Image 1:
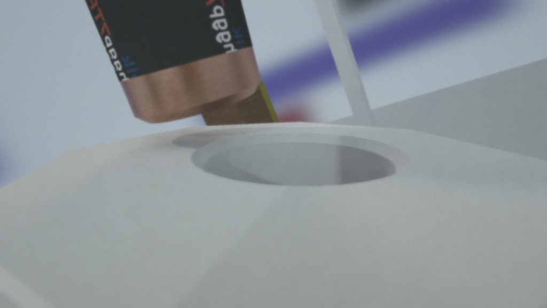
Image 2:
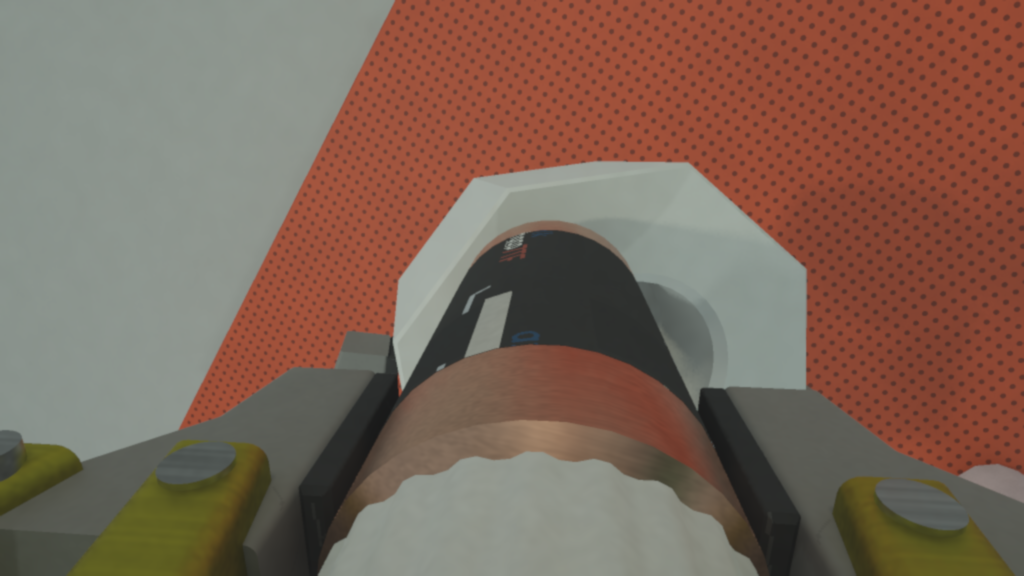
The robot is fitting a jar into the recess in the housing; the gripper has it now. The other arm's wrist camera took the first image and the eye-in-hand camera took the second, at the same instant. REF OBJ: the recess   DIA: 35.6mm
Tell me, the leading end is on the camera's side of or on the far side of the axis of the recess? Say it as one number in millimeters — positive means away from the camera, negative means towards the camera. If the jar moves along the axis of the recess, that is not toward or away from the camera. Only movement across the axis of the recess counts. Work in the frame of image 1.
+16
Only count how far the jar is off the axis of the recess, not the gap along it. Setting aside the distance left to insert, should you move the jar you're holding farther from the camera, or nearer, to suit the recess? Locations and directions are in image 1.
Nearer
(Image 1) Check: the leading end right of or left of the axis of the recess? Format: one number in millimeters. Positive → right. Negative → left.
-20
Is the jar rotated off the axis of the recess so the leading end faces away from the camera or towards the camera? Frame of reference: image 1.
away
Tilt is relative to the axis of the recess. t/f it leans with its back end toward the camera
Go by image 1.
true
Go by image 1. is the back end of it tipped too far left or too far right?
left
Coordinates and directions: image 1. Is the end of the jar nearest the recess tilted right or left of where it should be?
right
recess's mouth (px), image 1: (297, 150)
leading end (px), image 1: (202, 104)
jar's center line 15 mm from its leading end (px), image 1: (179, 37)
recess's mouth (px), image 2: (634, 373)
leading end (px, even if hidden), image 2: (549, 304)
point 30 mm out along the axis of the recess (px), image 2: (714, 450)
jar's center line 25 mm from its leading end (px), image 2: (546, 370)
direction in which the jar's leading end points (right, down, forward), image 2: [0.07, -0.31, 0.95]
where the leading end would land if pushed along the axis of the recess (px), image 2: (538, 293)
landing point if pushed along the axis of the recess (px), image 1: (204, 137)
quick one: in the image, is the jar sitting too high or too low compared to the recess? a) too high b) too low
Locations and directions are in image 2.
a
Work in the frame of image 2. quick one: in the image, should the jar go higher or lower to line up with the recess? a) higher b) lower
b
